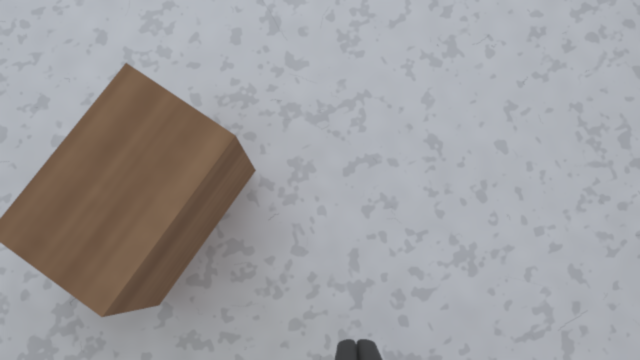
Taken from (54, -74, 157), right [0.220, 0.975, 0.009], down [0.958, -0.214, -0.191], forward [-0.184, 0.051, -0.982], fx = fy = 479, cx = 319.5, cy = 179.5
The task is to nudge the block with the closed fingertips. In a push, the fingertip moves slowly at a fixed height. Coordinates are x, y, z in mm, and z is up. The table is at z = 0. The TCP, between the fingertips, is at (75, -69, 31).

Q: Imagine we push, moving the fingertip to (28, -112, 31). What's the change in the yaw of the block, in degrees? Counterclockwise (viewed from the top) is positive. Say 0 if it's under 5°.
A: 0
